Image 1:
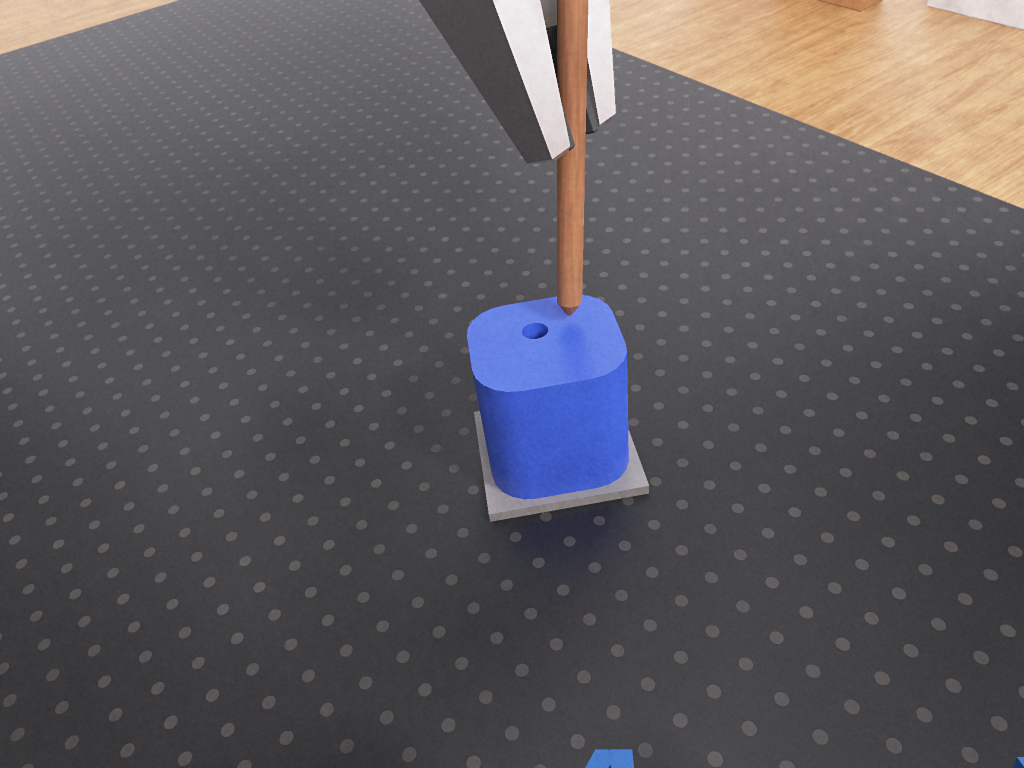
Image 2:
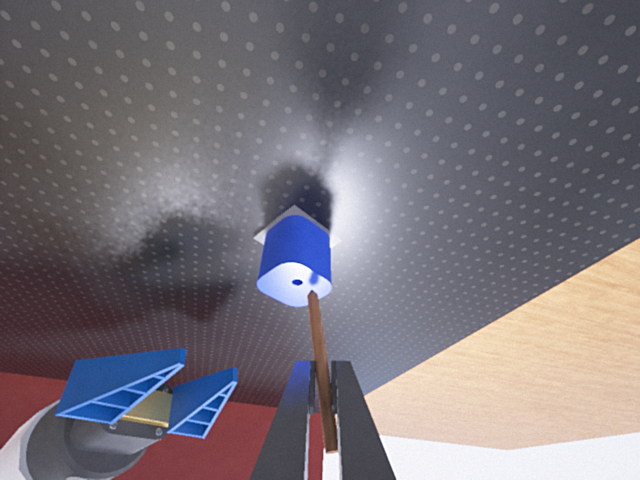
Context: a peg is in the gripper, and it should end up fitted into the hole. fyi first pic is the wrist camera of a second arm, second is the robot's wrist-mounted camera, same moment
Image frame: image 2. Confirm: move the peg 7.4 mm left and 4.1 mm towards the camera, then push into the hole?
Not yet. Swing the peg's tail end 7.5° left, pivoting on its tip. Then make that move, and push it straight in.
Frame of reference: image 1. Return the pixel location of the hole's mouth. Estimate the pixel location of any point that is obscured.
[535, 330]
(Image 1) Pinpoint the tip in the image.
[569, 314]
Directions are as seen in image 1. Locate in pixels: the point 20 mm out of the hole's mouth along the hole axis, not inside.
[526, 252]
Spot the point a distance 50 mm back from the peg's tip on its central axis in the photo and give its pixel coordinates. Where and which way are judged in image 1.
[571, 79]
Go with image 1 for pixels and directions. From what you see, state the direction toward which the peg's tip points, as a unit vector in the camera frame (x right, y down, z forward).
[0.03, 0.82, 0.57]
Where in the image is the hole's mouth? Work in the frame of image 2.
[297, 282]
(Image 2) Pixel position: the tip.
[311, 290]
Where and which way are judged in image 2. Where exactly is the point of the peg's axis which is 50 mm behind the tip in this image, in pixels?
[325, 393]
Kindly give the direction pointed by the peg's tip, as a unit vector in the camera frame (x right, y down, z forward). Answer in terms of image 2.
[-0.13, -0.74, 0.66]
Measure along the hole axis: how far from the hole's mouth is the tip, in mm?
1.5 mm
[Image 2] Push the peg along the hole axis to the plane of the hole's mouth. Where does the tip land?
[311, 287]
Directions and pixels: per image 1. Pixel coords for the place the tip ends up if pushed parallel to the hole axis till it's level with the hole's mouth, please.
[569, 319]
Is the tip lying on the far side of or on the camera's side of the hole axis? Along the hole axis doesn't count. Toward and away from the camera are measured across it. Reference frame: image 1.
far side
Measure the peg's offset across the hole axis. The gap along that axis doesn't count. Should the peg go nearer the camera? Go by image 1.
Yes
